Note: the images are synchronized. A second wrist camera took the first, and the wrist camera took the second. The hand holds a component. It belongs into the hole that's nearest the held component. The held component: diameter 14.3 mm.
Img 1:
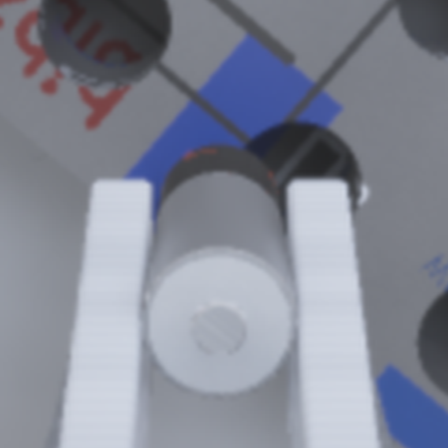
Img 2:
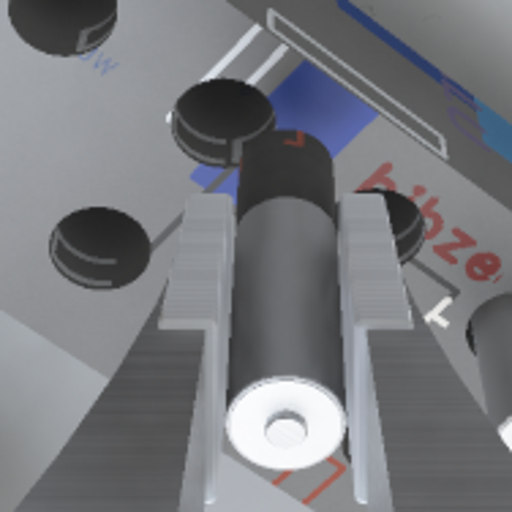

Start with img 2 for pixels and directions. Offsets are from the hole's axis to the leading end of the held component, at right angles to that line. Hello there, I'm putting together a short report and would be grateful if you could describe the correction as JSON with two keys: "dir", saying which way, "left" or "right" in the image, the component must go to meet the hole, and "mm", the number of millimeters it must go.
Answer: {"dir": "left", "mm": 10}
